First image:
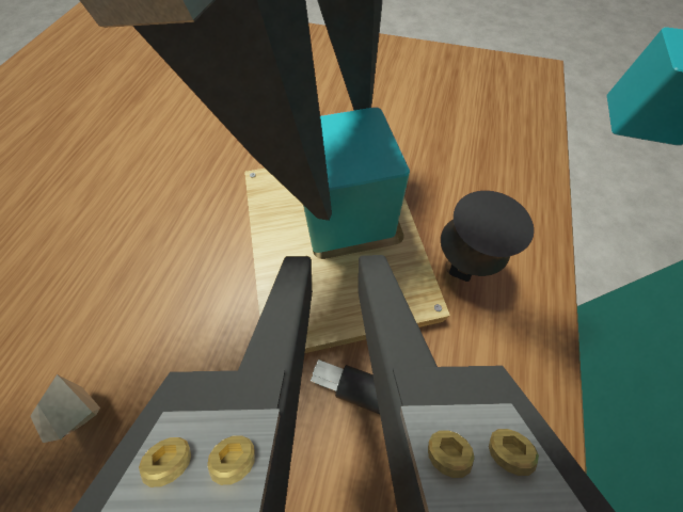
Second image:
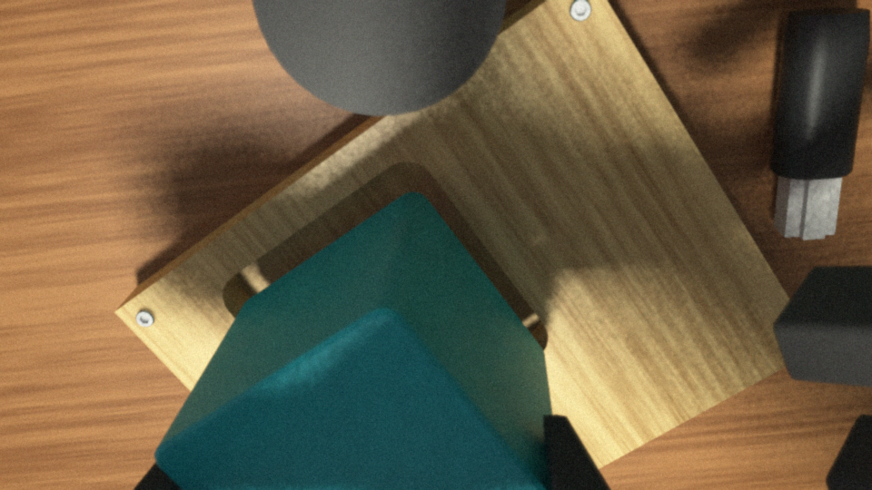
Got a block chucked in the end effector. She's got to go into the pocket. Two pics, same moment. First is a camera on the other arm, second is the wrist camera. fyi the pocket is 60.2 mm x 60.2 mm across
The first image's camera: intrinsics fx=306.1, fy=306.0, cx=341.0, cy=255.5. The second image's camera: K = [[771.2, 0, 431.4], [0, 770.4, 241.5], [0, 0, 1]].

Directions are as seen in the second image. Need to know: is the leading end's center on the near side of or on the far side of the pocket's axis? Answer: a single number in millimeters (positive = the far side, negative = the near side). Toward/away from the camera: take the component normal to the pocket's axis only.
2.3
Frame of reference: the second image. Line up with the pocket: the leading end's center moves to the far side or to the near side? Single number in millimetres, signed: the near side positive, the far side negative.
2.3
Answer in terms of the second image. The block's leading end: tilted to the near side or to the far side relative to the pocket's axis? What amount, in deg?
2 degrees to the near side
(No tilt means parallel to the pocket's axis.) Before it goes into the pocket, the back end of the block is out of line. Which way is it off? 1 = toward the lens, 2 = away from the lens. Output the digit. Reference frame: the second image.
2
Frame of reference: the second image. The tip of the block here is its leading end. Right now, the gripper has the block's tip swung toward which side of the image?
Right
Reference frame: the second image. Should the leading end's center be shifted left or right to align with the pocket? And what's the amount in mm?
2.2 mm left
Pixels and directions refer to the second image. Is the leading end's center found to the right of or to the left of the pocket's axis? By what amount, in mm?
2.2 mm right
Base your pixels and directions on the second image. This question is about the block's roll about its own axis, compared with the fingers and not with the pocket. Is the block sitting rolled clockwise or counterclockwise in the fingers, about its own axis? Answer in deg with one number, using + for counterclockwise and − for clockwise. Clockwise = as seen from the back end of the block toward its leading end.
31
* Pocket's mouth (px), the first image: (350, 213)
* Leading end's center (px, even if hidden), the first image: (345, 212)
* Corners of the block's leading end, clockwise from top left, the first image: (301, 190), (373, 177), (395, 236), (314, 253)
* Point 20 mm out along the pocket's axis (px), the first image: (350, 194)
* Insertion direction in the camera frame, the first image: [0.01, 0.44, 0.90]
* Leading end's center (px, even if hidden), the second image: (394, 332)
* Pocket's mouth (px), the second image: (386, 318)
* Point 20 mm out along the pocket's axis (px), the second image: (380, 360)
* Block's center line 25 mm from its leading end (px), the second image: (381, 392)
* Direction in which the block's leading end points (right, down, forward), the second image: [0.06, -0.40, 0.91]
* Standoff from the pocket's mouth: 2.1 mm
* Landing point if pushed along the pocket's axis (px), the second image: (394, 328)
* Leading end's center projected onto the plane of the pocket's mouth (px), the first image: (345, 214)
